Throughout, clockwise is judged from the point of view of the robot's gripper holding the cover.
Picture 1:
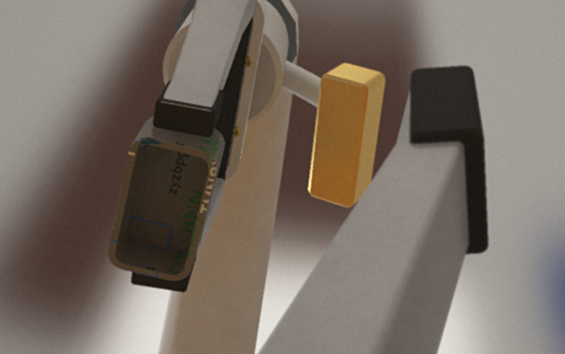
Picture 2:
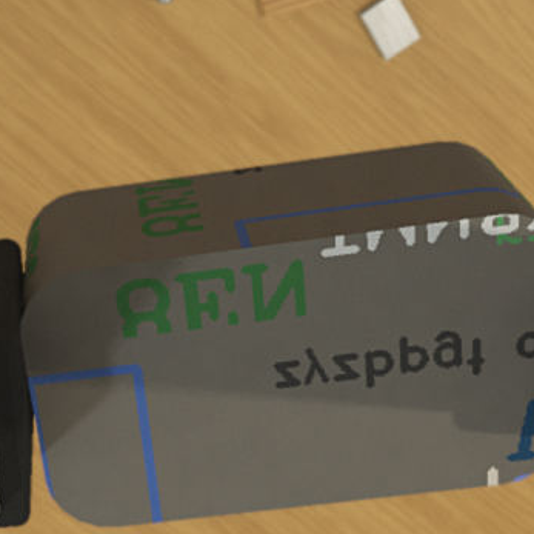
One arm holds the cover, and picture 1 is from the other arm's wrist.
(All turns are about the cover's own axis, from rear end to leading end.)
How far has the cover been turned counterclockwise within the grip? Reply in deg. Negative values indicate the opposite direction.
4
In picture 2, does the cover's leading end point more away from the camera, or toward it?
away
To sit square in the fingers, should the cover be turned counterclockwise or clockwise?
clockwise
